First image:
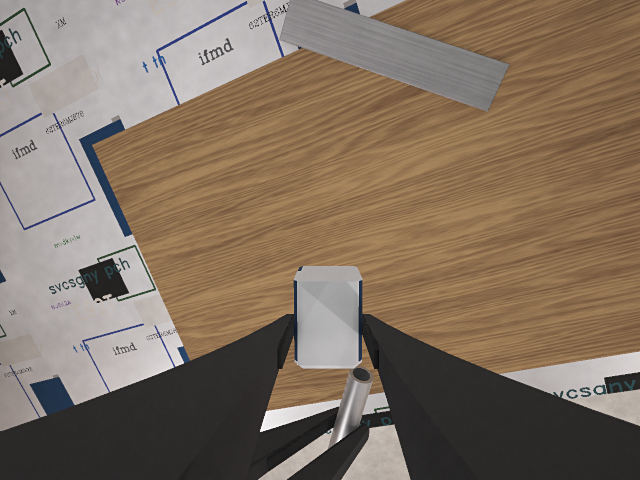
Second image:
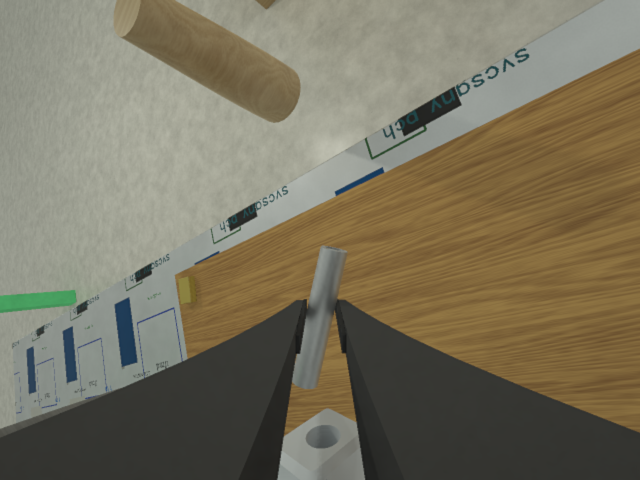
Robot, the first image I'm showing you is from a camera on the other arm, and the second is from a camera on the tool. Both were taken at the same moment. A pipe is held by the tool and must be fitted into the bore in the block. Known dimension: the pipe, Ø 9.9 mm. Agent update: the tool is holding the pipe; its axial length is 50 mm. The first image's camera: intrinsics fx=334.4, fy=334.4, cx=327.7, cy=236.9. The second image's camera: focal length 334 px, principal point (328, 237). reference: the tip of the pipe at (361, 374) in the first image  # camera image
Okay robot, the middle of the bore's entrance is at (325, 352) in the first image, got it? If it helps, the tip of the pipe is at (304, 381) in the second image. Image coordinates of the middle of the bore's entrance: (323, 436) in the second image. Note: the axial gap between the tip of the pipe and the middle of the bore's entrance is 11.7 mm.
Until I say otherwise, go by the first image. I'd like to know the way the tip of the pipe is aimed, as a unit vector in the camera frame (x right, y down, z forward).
[0.20, -0.93, -0.31]
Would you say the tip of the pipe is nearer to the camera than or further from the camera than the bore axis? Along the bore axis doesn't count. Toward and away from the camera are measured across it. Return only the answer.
Further
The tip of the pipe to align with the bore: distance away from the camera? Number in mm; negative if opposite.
-6.5
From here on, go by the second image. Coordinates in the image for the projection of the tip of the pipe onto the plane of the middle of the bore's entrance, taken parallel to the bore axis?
(307, 411)
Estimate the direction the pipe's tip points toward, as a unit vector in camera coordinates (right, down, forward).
[-0.22, 0.97, 0.07]
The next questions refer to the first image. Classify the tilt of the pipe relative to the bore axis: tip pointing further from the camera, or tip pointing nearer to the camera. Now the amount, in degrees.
Nearer, 12°
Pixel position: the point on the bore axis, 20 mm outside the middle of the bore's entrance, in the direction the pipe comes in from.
(325, 402)
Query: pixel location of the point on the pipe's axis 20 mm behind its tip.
(350, 412)
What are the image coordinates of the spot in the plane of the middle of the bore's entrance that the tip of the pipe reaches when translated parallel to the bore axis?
(361, 346)
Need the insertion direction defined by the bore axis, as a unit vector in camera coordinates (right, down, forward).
[0.00, -1.00, -0.09]
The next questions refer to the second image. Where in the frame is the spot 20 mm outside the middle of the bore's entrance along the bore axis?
(317, 377)
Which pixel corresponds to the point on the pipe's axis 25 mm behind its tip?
(319, 316)
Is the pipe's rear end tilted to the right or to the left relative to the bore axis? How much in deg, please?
Right, 17°
